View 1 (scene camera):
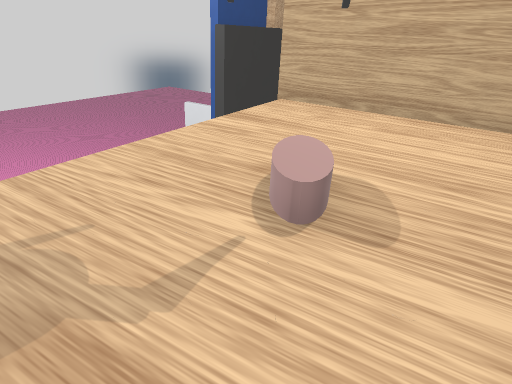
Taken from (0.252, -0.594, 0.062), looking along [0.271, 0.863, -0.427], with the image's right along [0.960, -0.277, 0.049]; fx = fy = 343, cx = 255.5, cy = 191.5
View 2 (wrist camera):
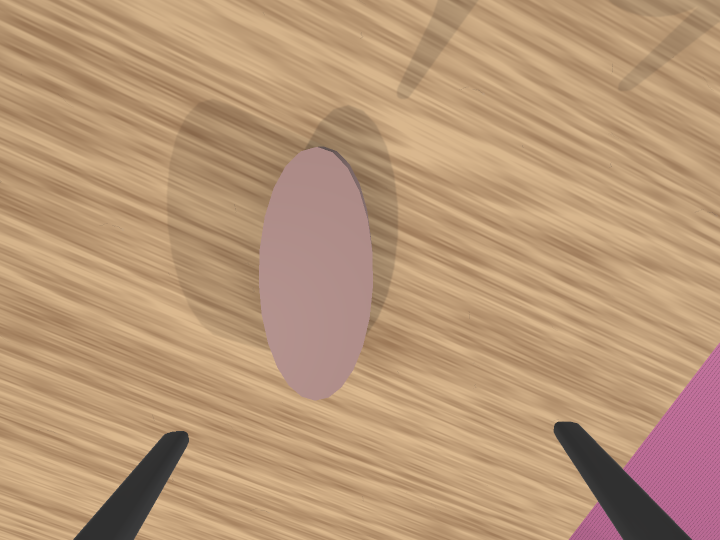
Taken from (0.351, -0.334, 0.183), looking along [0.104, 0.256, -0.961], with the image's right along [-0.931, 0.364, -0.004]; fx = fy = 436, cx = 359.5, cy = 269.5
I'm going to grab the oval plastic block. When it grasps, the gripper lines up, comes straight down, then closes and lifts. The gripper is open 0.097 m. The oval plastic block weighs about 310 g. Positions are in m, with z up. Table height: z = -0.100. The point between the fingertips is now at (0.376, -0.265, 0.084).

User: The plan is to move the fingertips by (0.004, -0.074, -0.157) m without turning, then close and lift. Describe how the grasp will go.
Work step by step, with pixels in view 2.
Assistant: Open fingertips: (226, 158) and (396, 152)
Their height above the table: 0.027 m
Way in: clear.
The fingers overlap it by 0.016 m from their tips.
They meet a corner or a slope.
That's too steep for friction to hold.
Answer: It slips out as the fingers close.
